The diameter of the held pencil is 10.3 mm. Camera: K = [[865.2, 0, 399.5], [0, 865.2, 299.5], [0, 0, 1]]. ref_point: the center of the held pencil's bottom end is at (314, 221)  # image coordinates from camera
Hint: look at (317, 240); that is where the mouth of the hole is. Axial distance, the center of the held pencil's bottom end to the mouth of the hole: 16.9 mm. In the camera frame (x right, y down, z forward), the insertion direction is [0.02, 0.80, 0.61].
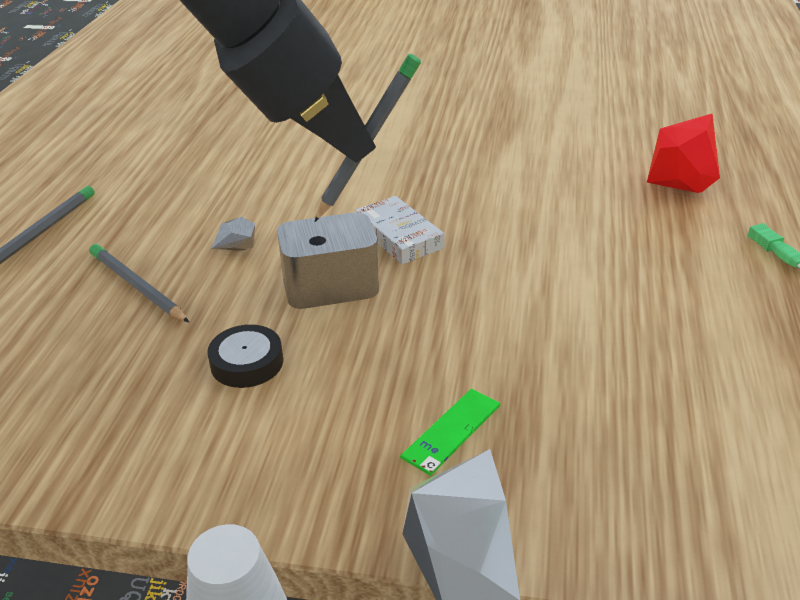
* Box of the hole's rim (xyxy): [308, 236, 326, 245]
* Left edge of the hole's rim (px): (308, 241)
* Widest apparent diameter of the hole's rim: 18 px
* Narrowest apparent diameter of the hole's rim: 10 px
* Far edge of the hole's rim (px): (317, 236)
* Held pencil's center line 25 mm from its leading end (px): (332, 193)
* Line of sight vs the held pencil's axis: 68 degrees
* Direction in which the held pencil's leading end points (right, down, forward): [-0.52, 0.76, 0.39]
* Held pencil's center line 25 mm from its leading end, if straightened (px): (312, 191)
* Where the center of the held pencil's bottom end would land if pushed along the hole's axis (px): (316, 241)

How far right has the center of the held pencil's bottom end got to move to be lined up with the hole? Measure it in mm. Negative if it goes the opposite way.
0.6

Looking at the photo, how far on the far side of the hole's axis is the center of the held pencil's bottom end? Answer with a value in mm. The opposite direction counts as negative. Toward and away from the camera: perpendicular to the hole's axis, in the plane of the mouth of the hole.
-0.9

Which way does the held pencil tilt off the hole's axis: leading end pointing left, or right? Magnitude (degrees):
34 degrees left

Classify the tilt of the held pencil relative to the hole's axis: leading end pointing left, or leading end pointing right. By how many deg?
34 degrees left

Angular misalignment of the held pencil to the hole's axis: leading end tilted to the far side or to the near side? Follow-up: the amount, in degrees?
5 degrees to the near side

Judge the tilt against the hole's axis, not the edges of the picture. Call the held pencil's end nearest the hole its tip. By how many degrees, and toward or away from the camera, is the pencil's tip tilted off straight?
5 degrees, toward the camera.
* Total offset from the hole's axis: 1.1 mm
